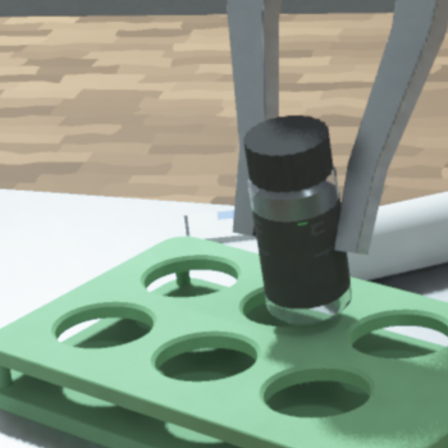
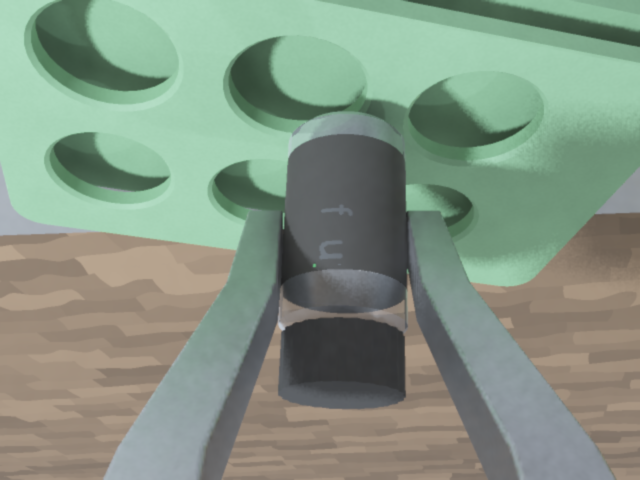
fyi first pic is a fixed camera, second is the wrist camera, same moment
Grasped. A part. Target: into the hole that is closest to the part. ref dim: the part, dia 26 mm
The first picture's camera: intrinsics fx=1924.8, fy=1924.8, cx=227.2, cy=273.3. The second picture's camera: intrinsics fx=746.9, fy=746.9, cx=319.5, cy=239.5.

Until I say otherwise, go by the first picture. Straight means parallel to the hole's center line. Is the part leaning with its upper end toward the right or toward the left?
Its upper end is leaning toward the left.
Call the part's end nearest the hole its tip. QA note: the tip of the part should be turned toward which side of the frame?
Left
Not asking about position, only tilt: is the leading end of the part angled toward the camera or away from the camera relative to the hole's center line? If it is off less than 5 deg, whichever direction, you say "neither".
away
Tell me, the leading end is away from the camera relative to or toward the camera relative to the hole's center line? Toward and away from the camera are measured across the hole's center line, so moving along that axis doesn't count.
toward
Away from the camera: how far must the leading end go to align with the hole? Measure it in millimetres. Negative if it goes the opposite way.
13.2
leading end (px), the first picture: (310, 304)
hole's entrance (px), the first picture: (291, 303)
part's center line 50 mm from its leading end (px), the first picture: (289, 159)
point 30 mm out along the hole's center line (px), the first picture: (284, 214)
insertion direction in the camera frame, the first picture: [0.08, 0.91, 0.41]
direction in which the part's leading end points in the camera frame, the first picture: [0.14, 0.85, 0.51]
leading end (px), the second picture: (346, 138)
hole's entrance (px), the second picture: (297, 92)
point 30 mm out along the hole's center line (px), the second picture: (290, 204)
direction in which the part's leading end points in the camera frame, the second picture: [0.03, -0.91, 0.41]
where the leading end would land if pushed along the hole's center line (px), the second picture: (347, 121)
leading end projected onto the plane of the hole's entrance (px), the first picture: (311, 320)
